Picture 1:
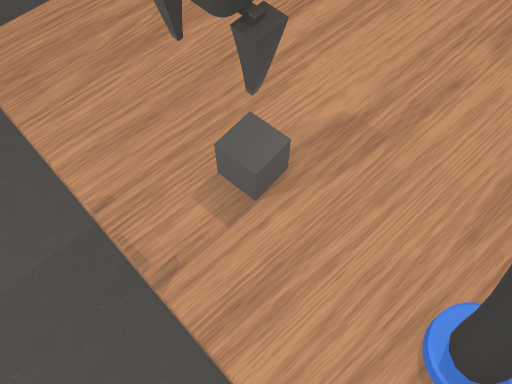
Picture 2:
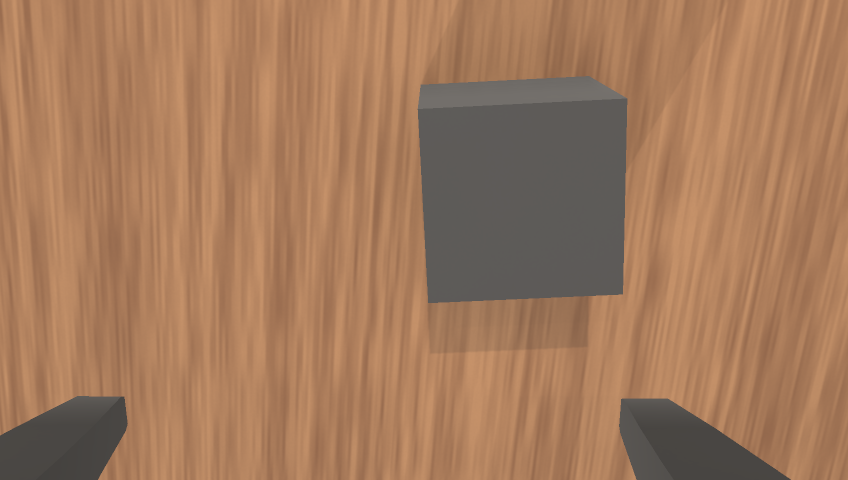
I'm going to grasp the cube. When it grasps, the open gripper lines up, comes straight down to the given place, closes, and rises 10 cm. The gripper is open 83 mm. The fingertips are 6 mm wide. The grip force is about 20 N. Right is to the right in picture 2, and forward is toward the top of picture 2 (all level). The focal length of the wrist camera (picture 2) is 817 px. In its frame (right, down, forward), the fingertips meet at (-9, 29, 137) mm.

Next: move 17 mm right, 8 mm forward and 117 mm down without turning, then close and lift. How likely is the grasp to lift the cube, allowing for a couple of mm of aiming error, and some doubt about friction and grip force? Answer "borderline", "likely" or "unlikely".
unlikely

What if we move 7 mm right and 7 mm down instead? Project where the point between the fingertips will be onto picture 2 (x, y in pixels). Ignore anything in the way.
(416, 393)

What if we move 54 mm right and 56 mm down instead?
(620, 292)

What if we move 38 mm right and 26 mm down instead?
(573, 346)

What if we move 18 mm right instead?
(476, 412)
